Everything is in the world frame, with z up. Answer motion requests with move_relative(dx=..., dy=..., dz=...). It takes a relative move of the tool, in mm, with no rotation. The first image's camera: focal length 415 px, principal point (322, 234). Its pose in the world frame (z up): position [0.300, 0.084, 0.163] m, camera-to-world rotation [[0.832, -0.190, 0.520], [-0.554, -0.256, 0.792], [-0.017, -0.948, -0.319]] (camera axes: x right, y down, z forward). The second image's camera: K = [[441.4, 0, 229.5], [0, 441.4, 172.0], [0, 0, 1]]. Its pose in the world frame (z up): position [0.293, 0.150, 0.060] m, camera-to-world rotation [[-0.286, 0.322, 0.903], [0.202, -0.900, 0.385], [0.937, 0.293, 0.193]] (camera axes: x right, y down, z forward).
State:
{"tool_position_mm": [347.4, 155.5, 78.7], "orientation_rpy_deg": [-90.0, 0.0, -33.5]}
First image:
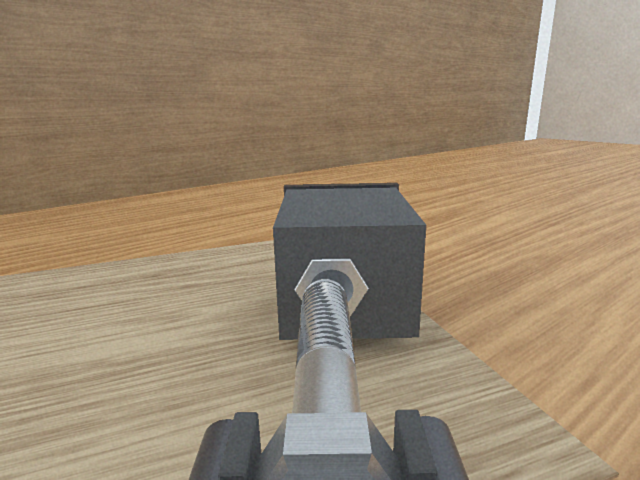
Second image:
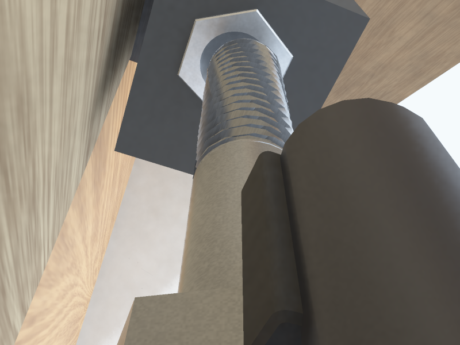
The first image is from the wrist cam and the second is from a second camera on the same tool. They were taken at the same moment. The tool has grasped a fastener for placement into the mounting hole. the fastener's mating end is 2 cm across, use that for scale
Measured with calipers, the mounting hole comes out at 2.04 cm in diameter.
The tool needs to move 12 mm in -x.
move_relative(dx=-12.0, dy=0.0, dz=0.0)
